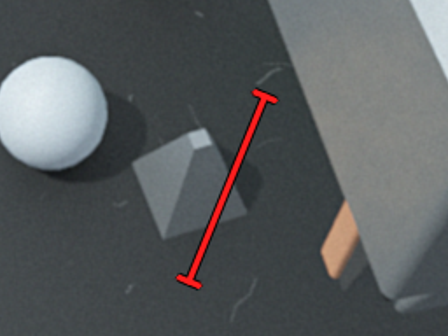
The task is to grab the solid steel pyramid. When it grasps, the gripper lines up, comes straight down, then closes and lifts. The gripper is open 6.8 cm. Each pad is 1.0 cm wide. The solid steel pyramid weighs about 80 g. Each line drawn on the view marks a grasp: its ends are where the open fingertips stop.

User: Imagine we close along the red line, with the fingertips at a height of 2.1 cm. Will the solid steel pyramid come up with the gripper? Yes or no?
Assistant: No
